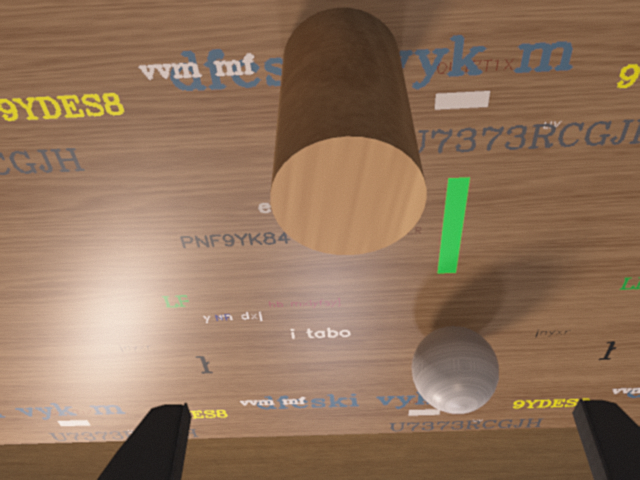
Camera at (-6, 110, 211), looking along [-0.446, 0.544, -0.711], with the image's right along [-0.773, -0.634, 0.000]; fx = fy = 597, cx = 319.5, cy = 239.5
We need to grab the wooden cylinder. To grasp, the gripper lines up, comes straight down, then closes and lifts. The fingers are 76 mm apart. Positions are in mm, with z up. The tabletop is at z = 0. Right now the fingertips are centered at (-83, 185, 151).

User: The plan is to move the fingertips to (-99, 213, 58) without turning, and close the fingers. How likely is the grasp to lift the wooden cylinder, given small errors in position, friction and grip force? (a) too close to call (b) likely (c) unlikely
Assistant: c

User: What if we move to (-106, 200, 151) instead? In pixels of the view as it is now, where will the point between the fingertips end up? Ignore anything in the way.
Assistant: (409, 467)

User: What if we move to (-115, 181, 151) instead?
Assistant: (502, 448)

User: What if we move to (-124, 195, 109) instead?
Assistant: (451, 338)

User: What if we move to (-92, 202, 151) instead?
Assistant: (357, 454)

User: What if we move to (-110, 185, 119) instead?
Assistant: (451, 331)

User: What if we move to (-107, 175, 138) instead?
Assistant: (487, 374)

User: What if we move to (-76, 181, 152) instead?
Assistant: (371, 395)
